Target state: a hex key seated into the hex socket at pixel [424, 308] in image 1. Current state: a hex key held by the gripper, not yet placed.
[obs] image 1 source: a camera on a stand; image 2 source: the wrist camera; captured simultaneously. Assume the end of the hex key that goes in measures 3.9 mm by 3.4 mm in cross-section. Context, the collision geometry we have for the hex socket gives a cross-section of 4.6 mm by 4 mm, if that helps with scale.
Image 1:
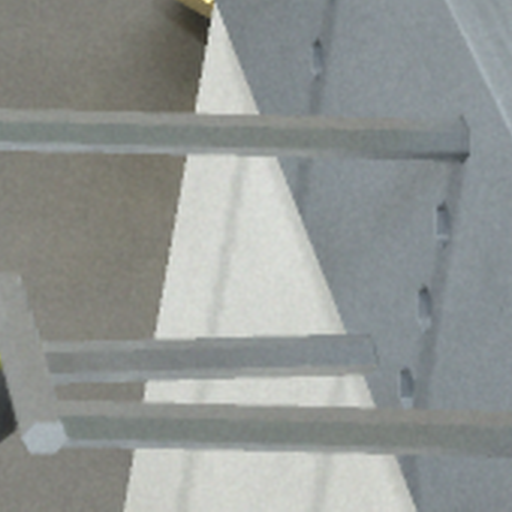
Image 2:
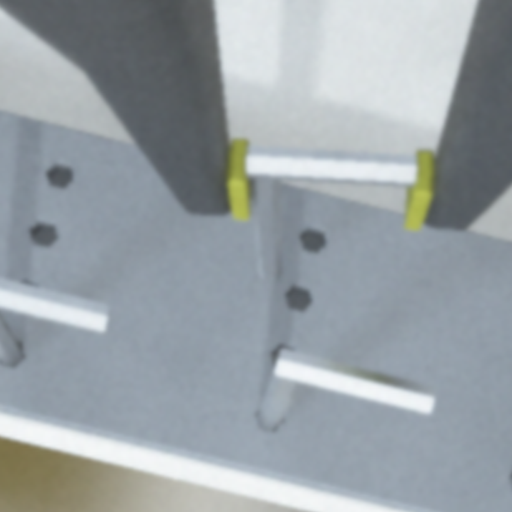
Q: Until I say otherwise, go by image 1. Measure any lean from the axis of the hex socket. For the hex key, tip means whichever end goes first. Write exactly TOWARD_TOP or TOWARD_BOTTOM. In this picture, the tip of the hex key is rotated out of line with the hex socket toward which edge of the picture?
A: TOWARD_TOP
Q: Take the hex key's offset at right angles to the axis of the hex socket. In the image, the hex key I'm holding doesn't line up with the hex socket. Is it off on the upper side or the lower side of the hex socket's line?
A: lower
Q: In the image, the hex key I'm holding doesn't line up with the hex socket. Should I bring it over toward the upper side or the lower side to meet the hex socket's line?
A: upper
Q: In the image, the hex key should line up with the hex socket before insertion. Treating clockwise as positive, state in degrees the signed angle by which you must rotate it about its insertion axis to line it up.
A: +10°
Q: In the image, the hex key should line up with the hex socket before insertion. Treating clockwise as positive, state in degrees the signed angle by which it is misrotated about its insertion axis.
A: -10°
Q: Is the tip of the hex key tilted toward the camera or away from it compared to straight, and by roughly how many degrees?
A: Away from the camera, 3°
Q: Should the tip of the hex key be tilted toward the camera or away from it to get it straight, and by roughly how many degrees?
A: Toward the camera, 3°
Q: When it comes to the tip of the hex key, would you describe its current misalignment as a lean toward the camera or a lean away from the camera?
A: Away
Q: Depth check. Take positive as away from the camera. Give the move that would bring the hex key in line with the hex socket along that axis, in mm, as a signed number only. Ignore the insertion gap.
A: +3.4
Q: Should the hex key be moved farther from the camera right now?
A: Yes
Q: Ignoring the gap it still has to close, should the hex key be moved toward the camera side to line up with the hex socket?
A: No
